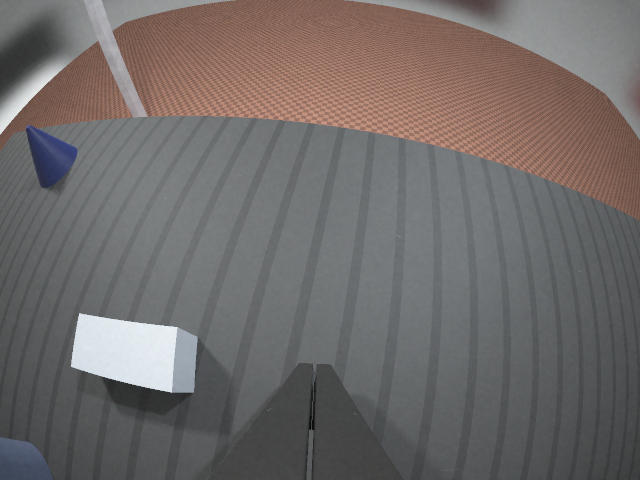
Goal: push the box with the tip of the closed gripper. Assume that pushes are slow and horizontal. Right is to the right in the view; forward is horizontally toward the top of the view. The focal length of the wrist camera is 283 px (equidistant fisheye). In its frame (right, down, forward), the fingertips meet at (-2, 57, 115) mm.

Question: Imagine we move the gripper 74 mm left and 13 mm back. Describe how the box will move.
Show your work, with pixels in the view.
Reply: The push goes from (314, 369) to (159, 381).
In the view, it goes mostly left.
The center of mass is at (131, 353). Projected to the push's height, it's at (127, 352).
The push's line passes below the center of mass.
Pushing left, below the center of mass, turns it clockwise.
Answer: It slides, and turns clockwise by about 20° (seen from above).

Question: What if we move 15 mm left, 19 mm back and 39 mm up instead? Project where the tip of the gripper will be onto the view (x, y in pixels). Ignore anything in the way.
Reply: (263, 421)
